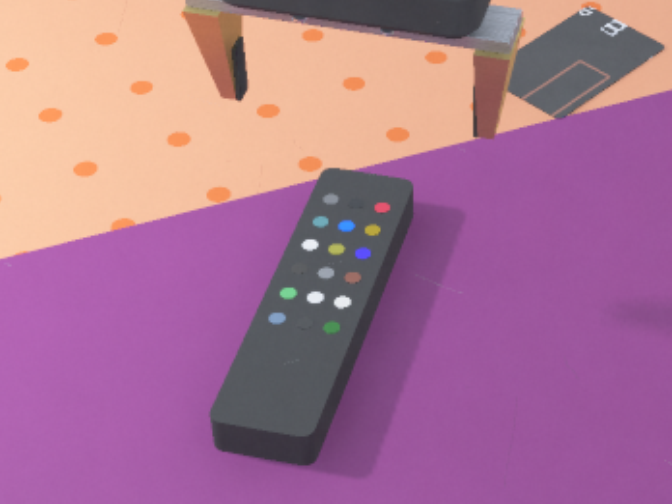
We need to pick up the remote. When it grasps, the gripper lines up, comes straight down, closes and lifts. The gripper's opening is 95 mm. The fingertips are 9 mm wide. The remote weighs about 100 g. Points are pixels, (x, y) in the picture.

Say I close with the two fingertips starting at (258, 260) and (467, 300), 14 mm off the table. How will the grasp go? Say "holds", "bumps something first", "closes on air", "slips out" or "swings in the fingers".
holds
